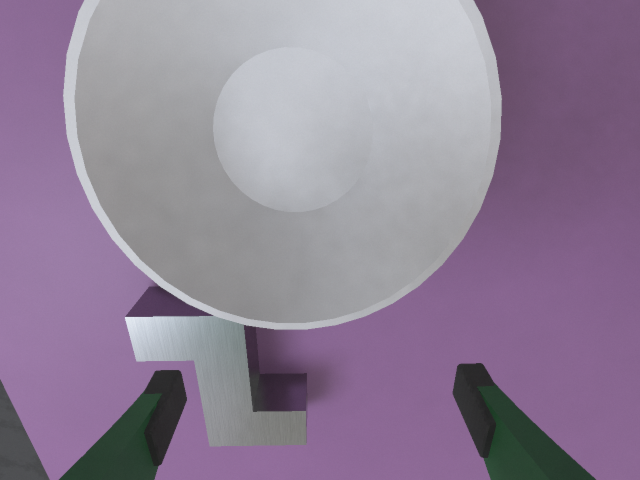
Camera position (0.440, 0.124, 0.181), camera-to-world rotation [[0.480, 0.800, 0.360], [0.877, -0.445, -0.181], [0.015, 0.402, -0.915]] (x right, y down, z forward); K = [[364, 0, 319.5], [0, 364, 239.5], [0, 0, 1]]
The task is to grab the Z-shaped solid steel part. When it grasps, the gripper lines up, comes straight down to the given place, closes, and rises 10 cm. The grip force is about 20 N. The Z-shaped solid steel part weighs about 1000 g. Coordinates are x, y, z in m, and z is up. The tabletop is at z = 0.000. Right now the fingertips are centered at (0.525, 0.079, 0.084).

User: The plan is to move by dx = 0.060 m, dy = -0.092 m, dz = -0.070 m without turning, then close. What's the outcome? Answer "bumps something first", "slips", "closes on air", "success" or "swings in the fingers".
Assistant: swings in the fingers

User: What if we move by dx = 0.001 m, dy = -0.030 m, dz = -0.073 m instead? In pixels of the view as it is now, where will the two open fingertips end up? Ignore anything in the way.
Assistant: (185, 304) and (356, 301)

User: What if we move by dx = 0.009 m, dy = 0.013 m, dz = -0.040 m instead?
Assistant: (249, 320) and (456, 315)
